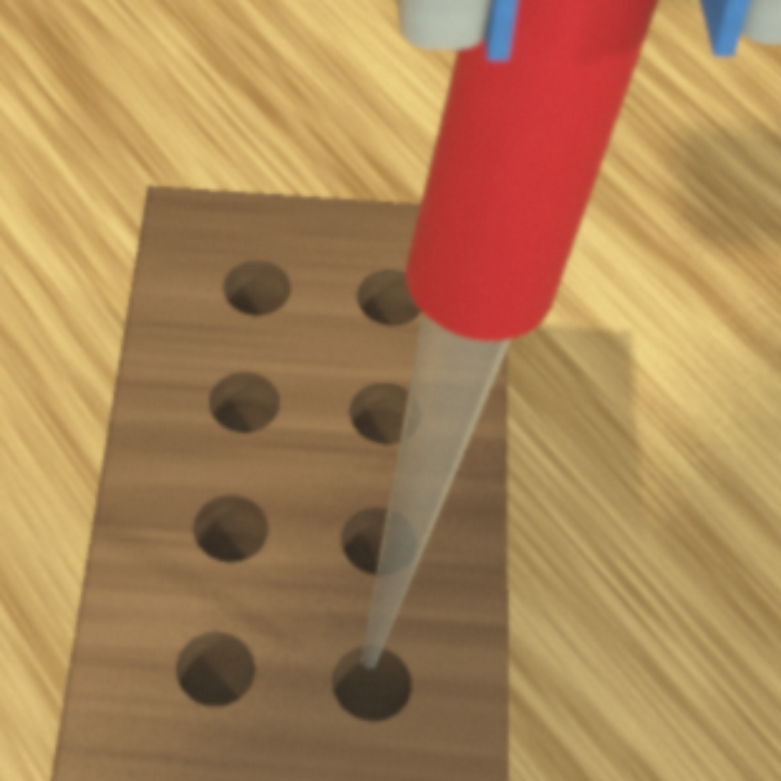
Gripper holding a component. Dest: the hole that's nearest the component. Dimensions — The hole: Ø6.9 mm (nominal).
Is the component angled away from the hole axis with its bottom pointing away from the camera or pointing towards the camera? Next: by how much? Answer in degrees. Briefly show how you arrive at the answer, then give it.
If it were straight, the component would be seen about 25° from end-on
It's seen about 26° from end-on
Its rear end leans 26 - 25 = 1° away from the camera, so its bottom points towards the camera
Final answer: 1 degree towards
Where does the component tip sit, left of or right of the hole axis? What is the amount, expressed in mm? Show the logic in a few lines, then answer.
Bottom at [368, 661], hole at [371, 682]
Gap along the axis ≈ 4.9 mm
Pushed straight in, it lands at [366, 685]
Its miss has a component of 5.3 px left
Scale that way ≈ 11.7 px/mm
Offset = 5.3 / 11.7 = 0.5 mm
Final answer: 0.5 mm left
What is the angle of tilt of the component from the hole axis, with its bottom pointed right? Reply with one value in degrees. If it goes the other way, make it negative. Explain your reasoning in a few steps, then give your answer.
Bottom at [368, 661]
50 mm back along its center line: [469, 317]
If it were straight, that would be at [402, 322]
The difference has a component of 65.9 px right
At about 15.9 px/mm, that's 65.9 / 15.9 = 4.1 mm
Its rear end leans asin(4.1 / 50) = 5° that way, so its bottom points left
Final answer: -5
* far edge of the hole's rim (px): [375, 645]
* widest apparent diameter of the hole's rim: 81 px
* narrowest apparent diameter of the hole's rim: 75 px
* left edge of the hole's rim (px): [332, 677]
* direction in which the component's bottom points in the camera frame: [-0.06, 0.66, 0.75]
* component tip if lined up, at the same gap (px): [374, 658]
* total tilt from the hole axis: 5 degrees
